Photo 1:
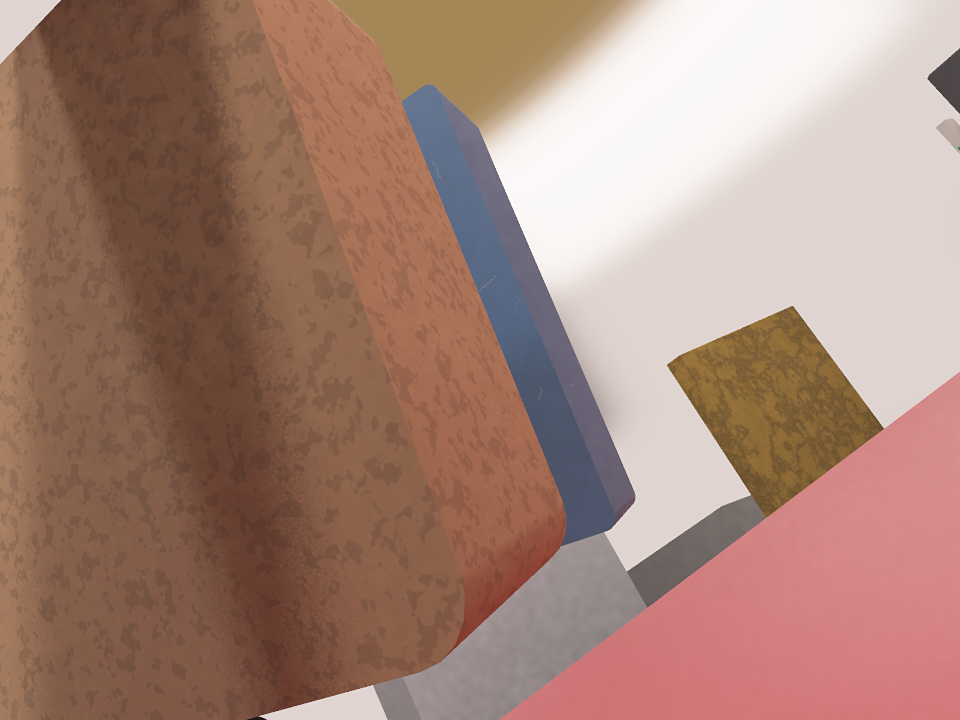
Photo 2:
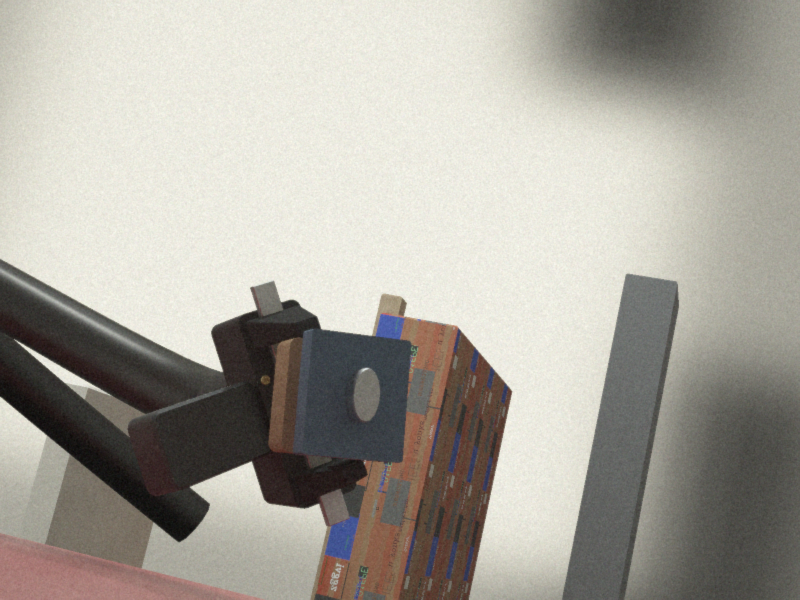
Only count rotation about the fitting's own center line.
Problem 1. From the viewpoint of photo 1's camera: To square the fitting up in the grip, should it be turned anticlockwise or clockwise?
clockwise
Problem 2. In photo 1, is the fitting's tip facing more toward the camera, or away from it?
away
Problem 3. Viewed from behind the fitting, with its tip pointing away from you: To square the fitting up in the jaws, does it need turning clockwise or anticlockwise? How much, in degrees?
24° clockwise
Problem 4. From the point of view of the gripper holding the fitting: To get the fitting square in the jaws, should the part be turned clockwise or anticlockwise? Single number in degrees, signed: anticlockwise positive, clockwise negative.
-24
